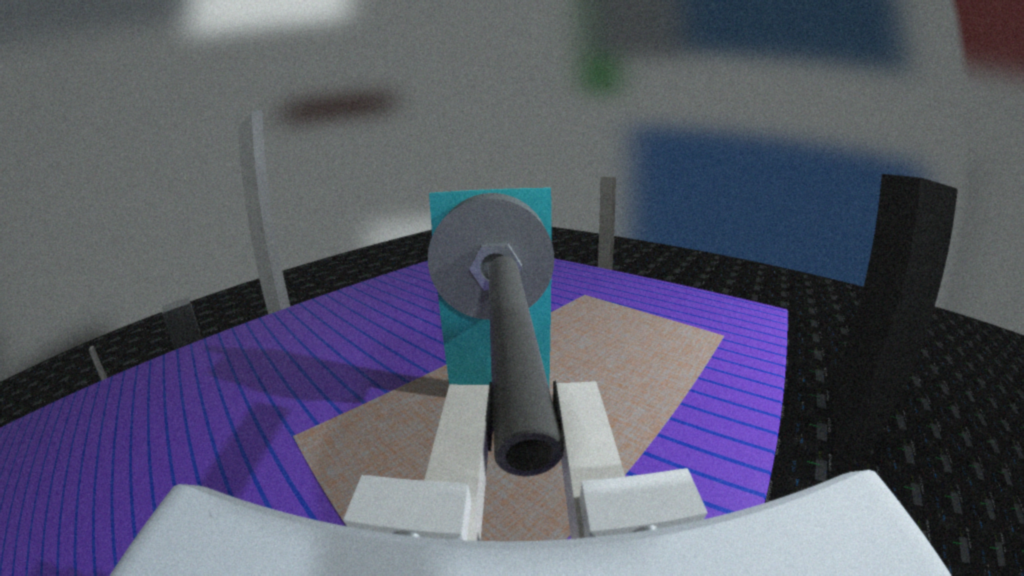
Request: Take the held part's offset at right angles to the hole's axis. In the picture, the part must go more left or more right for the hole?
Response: More left
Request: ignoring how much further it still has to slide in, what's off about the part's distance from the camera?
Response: it's too close
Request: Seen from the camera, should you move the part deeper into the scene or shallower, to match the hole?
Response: Deeper
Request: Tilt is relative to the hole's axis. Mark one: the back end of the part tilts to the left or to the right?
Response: right
